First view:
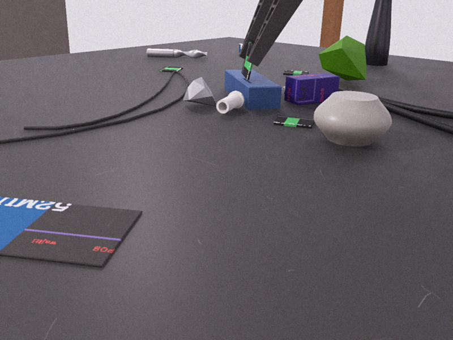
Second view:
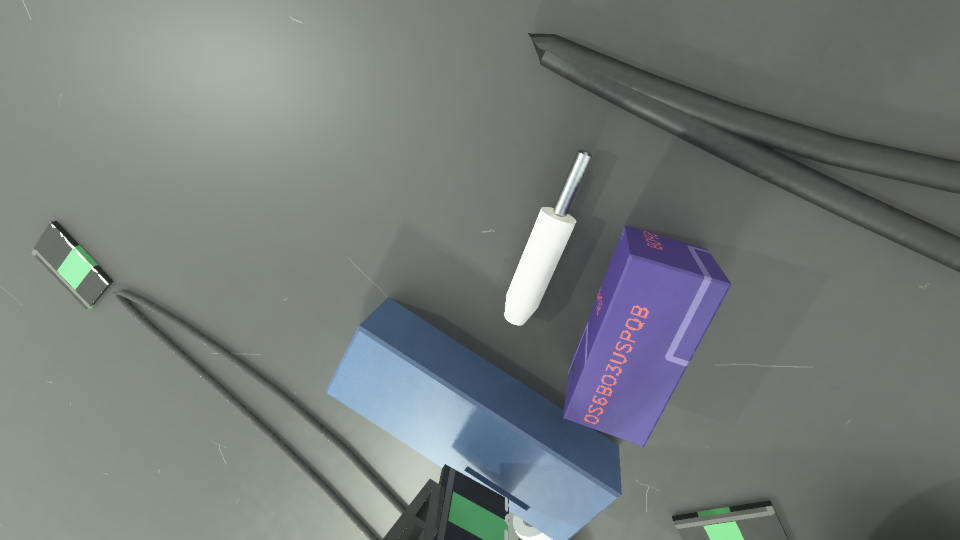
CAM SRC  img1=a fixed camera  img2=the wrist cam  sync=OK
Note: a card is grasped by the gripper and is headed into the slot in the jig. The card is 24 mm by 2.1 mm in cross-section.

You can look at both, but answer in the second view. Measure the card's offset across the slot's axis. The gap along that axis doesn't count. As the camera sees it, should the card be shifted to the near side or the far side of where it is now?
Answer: the far side
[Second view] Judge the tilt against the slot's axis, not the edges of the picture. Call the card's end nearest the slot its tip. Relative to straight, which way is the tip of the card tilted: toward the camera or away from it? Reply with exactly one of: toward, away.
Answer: away
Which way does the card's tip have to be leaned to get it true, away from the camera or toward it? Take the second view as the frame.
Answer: Toward
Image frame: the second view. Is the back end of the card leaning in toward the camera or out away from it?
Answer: toward
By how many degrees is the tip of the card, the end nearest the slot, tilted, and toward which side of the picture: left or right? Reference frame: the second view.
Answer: 9.0° to the left
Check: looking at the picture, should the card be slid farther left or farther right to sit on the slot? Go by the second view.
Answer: Farther right
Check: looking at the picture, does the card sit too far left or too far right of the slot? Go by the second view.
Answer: Too far left
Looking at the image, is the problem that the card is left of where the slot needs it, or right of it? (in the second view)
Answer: It's left of it.
